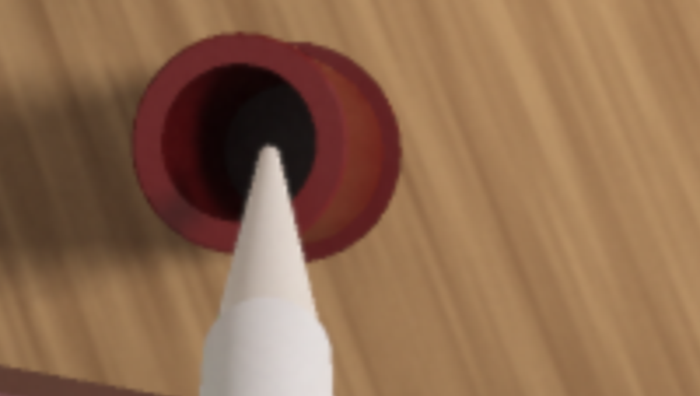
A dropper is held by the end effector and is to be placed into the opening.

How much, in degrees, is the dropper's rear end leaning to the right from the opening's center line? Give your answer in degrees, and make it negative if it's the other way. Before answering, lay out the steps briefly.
Tip at (269, 154)
30 mm back along its center line: (267, 289)
If it were straight, that would be at (221, 147)
The difference has a component of 42.9 px to the right
At about 12.73 px/mm, that's 42.9 / 12.73 = 3.4 mm
Its rear end leans asin(3.4 / 30) = 7° that way, so its tip points to the left
=> 7

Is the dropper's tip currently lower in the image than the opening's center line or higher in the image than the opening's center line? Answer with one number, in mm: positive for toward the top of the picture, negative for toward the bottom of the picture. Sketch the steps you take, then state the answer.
Tip at (269, 154), opening at (238, 142)
Gap along the axis ≈ 3.0 mm
Pushed straight in, it lands at (273, 155)
Its miss has a component of 13.3 px toward the bottom of the picture
Scale that way ≈ 10.95 px/mm
Offset = 13.3 / 10.95 = 1.2 mm
=> -1.2

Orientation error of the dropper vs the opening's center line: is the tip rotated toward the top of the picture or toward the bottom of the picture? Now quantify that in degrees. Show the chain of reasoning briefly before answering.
Tip at (269, 154)
30 mm back along its center line: (267, 289)
If it were straight, that would be at (221, 147)
The difference has a component of 142.3 px toward the bottom of the picture
At about 13.06 px/mm, that's 142.3 / 13.06 = 10.9 mm
Its rear end leans asin(10.9 / 30) = 21° that way, so its tip points toward the top of the picture
=> Up, 21°
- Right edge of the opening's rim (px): (316, 142)
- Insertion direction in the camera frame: [0.13, 0.16, 0.98]
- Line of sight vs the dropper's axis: 20°
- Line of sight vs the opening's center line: 8°
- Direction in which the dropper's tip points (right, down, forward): [0.01, -0.20, 0.98]
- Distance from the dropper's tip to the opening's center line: 3.5 mm
